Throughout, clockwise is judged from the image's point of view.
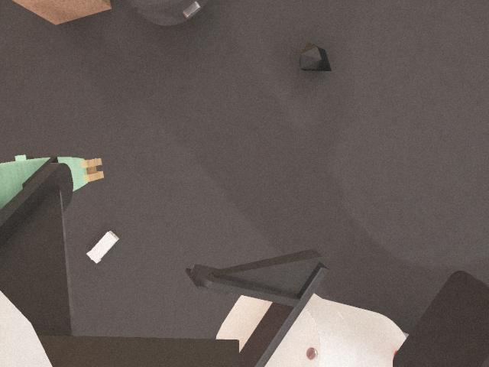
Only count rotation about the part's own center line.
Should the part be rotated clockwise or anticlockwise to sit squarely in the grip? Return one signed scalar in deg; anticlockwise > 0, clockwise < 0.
-7
